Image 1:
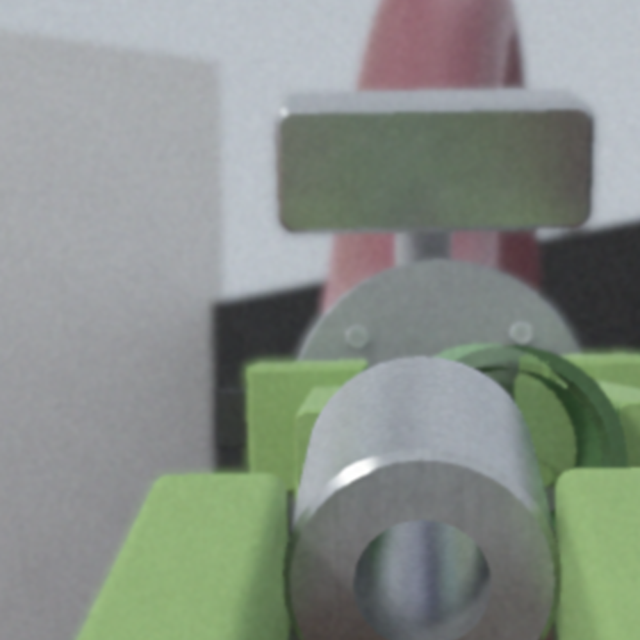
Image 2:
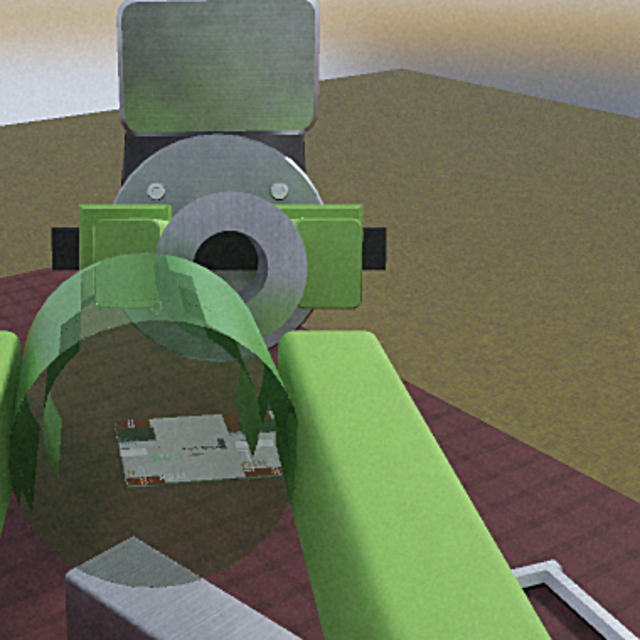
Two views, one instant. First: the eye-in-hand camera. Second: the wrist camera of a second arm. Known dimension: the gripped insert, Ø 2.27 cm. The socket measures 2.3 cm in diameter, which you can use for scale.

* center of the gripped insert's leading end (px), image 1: (421, 466)
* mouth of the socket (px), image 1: (511, 463)
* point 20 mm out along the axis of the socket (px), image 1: (541, 478)
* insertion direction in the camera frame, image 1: [-0.12, -0.03, 0.99]
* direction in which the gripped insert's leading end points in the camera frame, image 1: [-0.02, -0.27, 0.96]
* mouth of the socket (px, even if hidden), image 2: (143, 369)
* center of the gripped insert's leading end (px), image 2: (230, 268)
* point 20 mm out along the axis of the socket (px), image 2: (136, 316)
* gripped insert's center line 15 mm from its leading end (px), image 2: (227, 264)
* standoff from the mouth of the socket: 32.7 mm
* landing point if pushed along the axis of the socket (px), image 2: (264, 343)
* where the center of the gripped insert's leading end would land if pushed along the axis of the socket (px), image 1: (393, 442)
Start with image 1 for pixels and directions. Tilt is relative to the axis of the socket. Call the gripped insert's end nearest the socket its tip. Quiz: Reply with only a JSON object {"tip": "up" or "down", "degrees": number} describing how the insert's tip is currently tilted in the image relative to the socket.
{"tip": "up", "degrees": 14}
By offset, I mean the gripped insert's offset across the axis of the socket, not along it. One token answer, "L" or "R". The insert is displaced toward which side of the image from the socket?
L
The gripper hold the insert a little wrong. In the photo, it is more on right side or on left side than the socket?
Left side
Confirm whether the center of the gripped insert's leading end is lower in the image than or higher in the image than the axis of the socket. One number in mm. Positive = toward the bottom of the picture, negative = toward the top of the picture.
-2.6
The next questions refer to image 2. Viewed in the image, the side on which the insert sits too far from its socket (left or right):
Right
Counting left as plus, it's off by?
-14.7 mm
